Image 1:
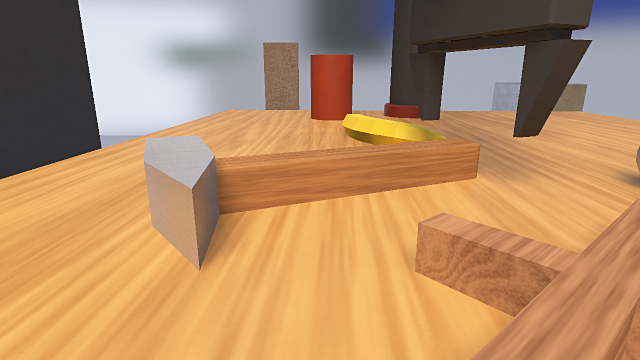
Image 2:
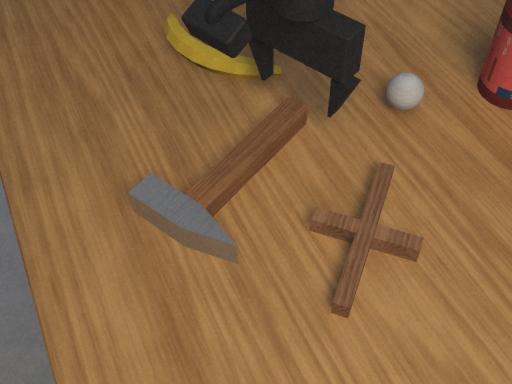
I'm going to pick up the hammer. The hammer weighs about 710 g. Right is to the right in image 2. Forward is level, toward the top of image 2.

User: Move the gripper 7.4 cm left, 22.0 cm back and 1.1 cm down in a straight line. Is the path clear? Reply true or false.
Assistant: false
